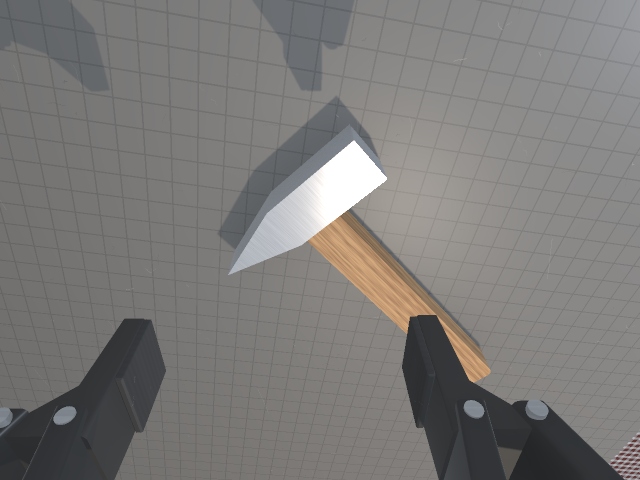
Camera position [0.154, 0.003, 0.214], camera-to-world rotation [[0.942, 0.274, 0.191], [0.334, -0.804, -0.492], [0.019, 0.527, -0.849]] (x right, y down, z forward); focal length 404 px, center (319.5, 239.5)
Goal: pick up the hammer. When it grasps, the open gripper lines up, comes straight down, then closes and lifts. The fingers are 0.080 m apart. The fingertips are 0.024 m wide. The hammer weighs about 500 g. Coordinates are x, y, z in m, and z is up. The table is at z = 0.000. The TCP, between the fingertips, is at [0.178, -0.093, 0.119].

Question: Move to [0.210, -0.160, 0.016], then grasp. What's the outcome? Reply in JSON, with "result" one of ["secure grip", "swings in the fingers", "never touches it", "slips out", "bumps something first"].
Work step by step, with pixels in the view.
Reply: Open fingertips: [248, 306] and [373, 304]
Their height above the table: 0.016 m
Way in: a finger hits the hammer at [377, 305].
Answer: {"result": "bumps something first"}

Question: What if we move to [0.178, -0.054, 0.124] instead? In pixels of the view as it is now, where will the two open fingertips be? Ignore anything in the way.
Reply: [174, 259] and [473, 256]

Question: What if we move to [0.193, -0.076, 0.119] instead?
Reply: [217, 318] and [474, 315]
